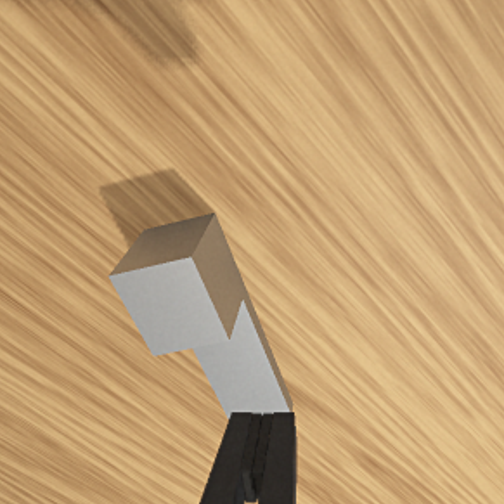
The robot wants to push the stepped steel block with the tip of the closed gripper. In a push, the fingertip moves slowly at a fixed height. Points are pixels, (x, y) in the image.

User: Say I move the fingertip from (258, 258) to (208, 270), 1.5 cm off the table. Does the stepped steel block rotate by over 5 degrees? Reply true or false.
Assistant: true
